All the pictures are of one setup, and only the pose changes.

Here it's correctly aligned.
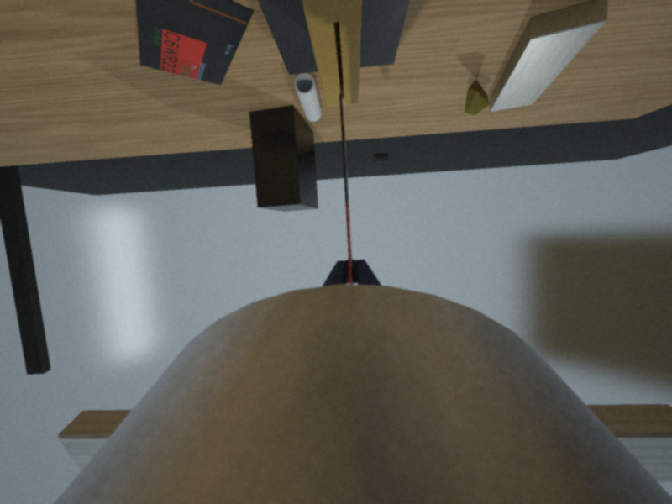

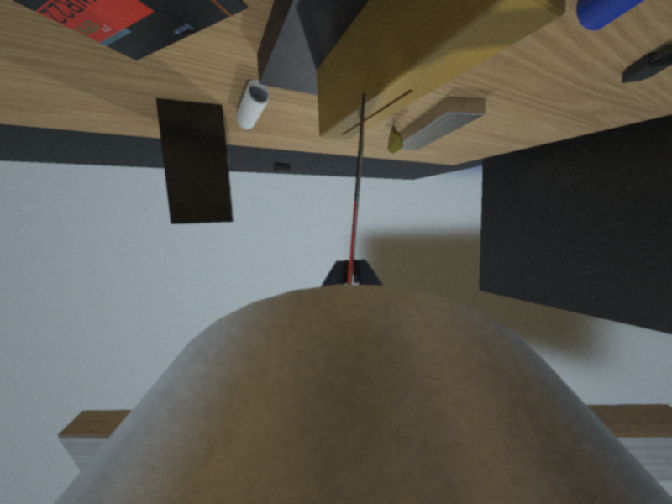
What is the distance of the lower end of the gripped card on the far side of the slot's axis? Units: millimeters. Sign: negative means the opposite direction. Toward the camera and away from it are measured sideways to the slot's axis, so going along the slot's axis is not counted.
-1

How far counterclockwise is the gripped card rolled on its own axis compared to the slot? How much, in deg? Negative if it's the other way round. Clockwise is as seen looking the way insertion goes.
32.7

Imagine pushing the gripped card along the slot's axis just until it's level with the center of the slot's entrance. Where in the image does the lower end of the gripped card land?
[363, 116]

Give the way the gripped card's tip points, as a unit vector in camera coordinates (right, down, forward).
[0.08, -0.99, -0.07]

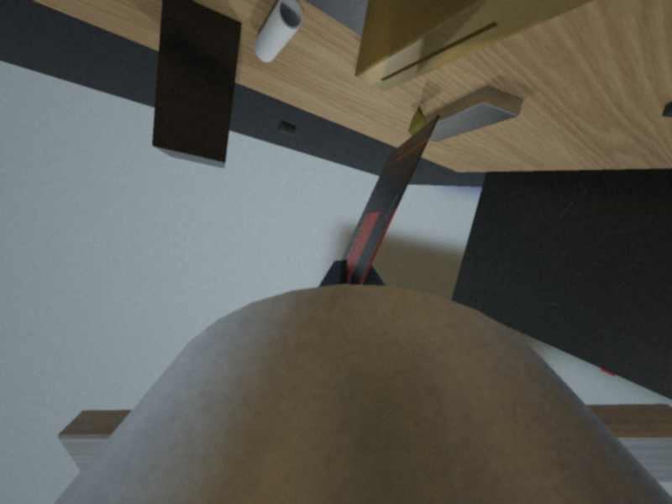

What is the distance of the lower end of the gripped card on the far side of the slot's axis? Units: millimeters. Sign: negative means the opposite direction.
21

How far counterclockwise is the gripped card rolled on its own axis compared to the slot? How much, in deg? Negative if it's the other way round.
23.4

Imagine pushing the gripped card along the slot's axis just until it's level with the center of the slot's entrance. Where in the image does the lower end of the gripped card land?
[421, 84]

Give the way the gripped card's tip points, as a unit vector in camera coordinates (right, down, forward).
[0.42, -0.91, -0.02]

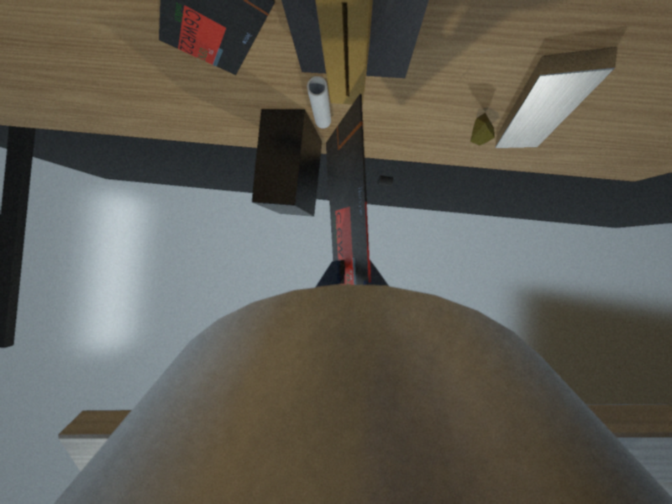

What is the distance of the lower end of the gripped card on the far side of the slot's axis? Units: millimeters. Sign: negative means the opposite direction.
3

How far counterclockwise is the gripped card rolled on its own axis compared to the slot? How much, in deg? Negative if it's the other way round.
-19.4

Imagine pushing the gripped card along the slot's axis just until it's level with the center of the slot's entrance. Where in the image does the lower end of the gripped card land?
[345, 65]

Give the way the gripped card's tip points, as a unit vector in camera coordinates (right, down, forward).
[-0.06, -0.99, -0.09]

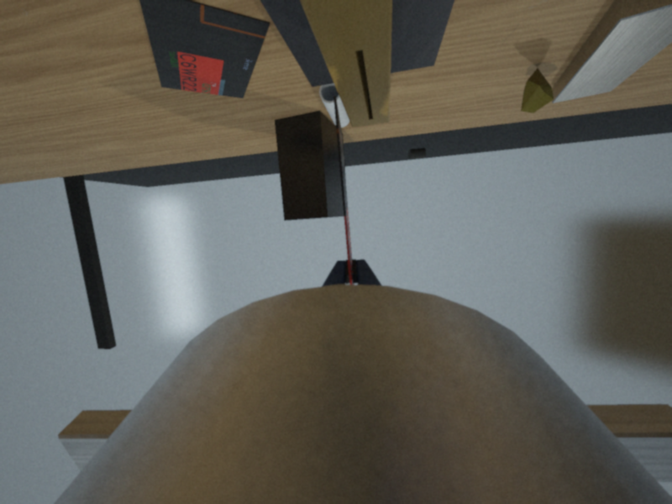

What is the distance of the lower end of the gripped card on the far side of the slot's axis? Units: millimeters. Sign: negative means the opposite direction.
11

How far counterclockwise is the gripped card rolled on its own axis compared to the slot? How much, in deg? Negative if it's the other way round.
-7.4

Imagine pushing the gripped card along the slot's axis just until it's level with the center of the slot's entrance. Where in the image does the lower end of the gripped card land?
[337, 109]

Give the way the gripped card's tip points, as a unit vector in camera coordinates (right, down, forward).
[-0.09, -0.97, -0.24]

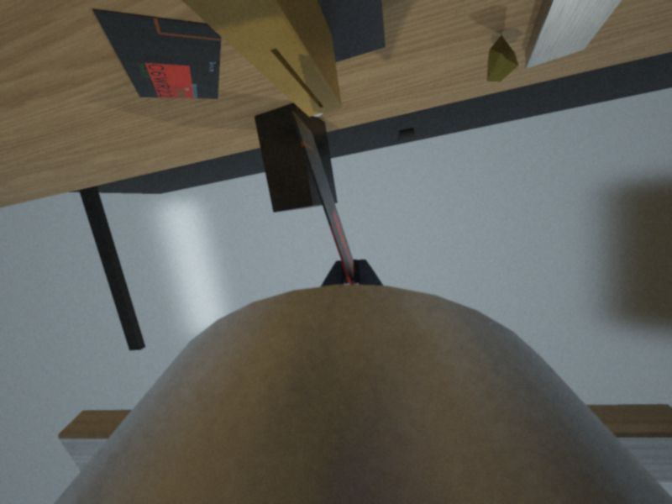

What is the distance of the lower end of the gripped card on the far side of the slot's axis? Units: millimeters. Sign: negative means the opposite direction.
-1

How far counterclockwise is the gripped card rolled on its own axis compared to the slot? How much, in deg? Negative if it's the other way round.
-9.9

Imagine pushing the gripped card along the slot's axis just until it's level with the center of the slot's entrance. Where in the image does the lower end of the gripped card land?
[296, 85]

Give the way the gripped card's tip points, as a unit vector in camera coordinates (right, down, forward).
[-0.31, -0.91, -0.28]

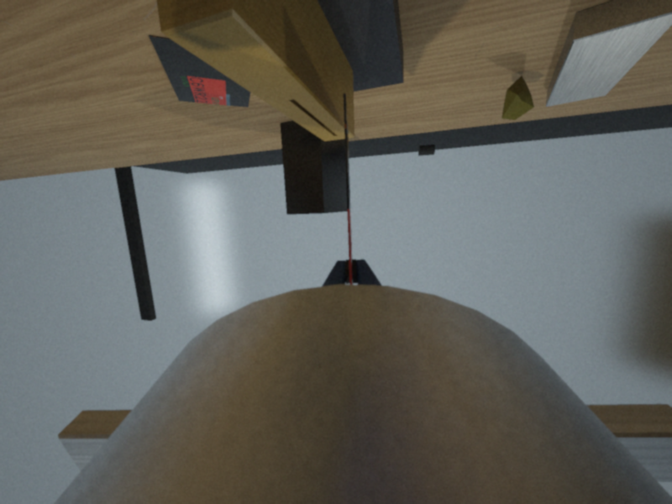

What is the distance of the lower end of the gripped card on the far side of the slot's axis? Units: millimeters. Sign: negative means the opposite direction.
-6

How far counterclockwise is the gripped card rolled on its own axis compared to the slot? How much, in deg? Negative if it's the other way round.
-13.8

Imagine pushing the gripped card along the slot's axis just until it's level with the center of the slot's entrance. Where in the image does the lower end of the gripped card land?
[346, 116]

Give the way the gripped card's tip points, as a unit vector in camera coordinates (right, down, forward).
[-0.04, -0.98, -0.17]

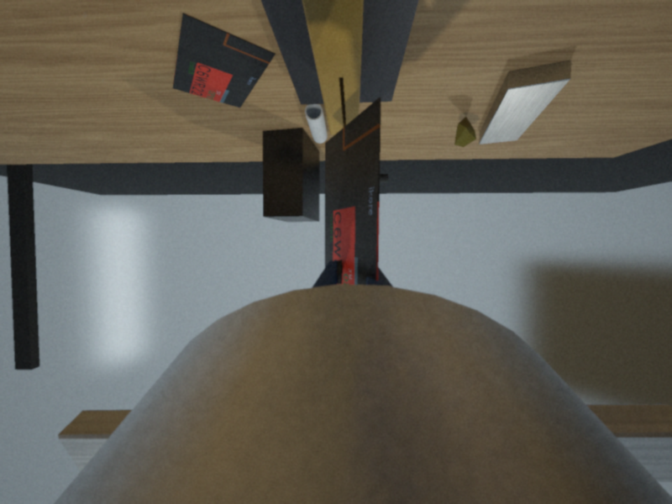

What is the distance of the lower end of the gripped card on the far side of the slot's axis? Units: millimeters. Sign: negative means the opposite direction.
-23

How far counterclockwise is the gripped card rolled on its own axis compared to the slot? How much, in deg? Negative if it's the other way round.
-28.7

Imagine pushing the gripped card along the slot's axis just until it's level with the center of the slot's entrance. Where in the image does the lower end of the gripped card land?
[347, 83]

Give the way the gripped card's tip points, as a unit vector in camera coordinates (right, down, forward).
[0.01, -1.00, -0.06]
